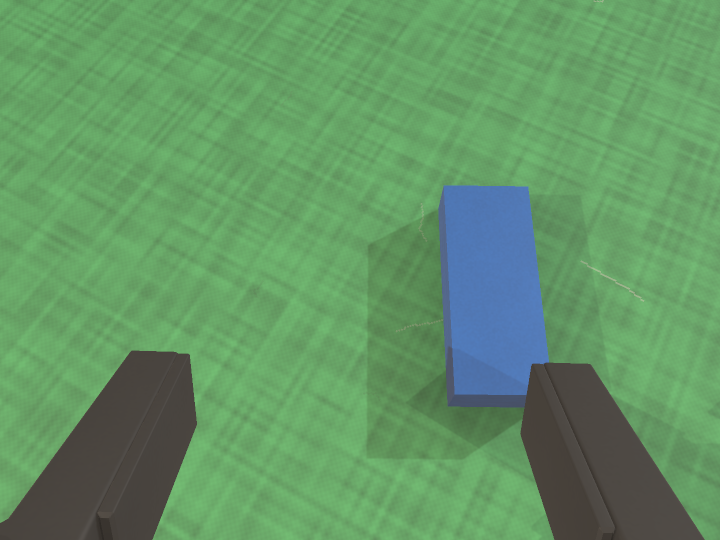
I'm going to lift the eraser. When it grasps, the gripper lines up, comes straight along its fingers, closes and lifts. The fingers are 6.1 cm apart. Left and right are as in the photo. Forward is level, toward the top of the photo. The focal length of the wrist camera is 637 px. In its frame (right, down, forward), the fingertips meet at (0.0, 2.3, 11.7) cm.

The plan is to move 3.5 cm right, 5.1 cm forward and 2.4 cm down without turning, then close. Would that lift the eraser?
No.

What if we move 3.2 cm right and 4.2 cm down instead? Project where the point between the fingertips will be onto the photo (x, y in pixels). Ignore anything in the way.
(490, 434)

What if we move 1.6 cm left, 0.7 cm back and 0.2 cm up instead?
(270, 431)
